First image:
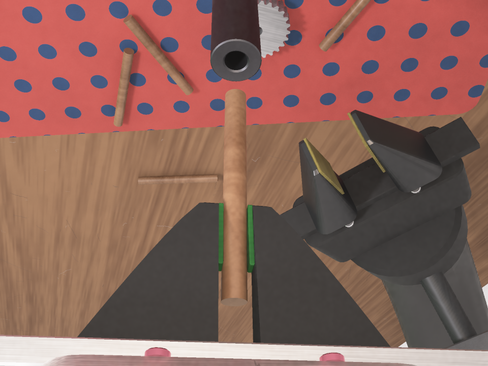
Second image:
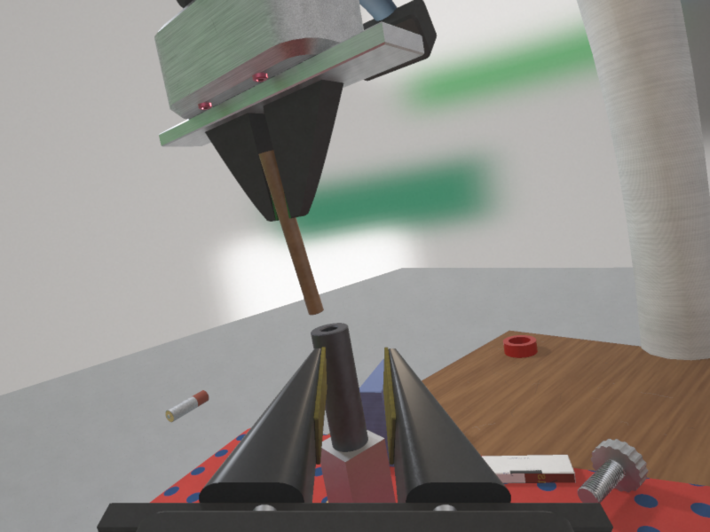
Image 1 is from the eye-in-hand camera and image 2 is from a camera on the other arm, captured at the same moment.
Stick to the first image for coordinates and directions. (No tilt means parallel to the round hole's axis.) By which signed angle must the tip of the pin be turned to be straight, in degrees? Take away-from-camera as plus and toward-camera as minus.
+8°
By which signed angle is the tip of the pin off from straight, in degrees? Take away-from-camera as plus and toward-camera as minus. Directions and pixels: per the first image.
-8°
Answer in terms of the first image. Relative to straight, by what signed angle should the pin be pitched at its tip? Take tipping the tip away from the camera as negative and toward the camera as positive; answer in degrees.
-8°
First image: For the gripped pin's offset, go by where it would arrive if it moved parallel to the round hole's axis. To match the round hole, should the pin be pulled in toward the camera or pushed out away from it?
Pulled in
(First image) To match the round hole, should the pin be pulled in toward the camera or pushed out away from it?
Pulled in
